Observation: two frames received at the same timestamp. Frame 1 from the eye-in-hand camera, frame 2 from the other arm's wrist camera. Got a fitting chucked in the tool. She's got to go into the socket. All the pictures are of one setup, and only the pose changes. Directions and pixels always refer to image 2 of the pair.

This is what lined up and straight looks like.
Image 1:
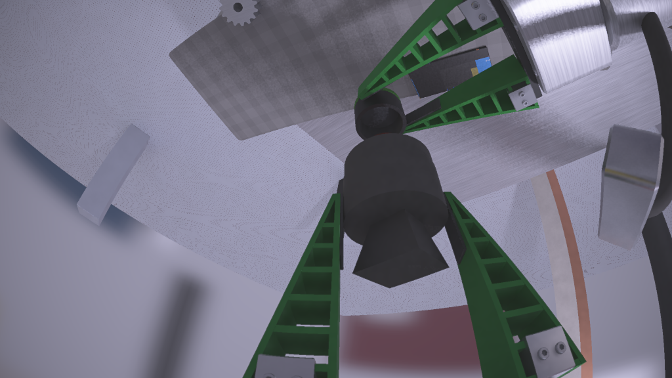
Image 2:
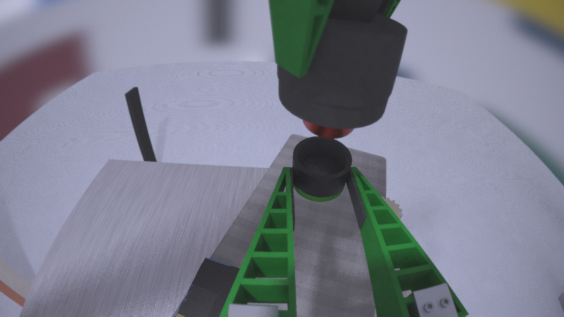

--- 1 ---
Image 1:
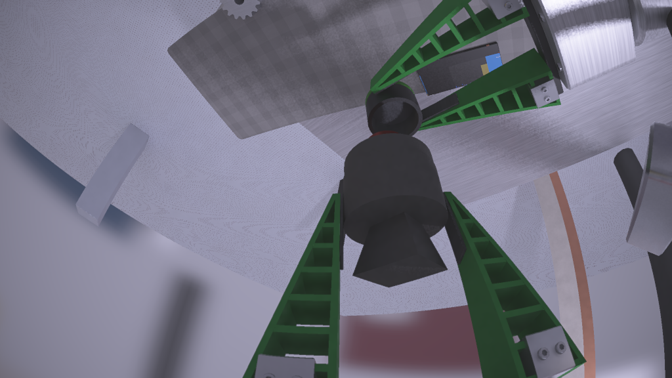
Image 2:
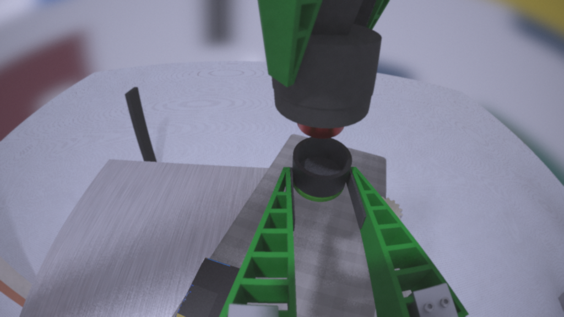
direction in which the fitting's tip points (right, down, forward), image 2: [0.05, 0.72, 0.70]
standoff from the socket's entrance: 14.2 mm

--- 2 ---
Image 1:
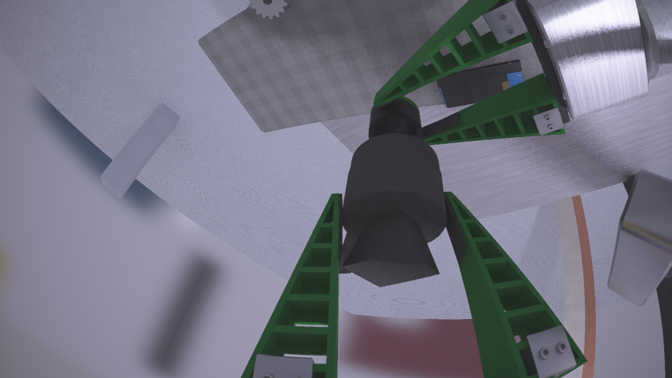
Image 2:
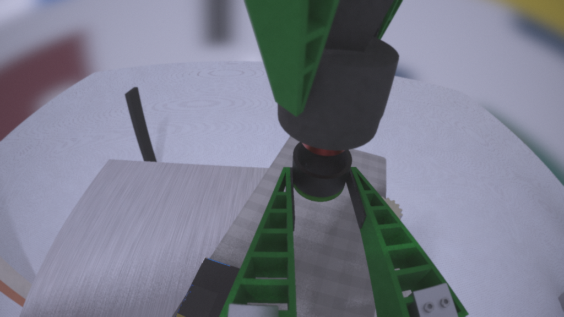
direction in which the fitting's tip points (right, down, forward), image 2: [0.00, 0.69, 0.72]
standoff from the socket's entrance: 12.5 mm

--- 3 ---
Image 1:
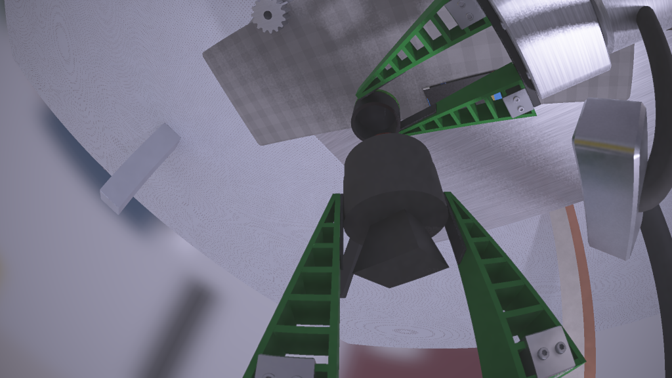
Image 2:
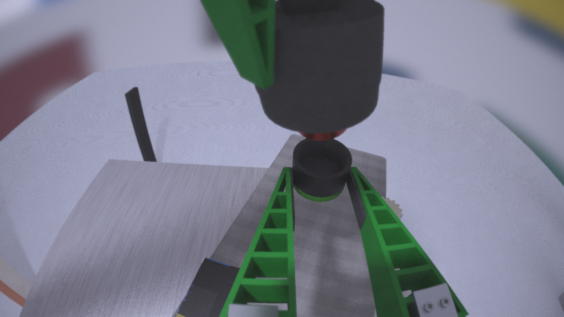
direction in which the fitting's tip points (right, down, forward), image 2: [0.18, 0.65, 0.74]
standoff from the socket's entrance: 29.4 mm
